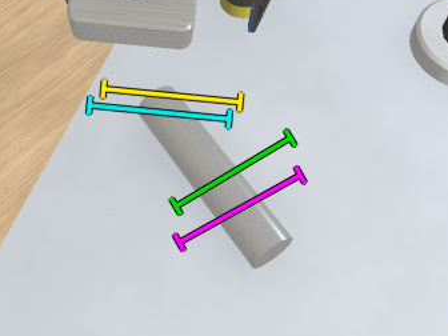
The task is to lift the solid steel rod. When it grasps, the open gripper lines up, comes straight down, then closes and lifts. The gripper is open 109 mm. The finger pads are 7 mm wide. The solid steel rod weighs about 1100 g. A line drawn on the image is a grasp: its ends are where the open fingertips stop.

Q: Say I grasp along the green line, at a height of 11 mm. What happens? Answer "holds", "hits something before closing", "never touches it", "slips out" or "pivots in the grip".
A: holds
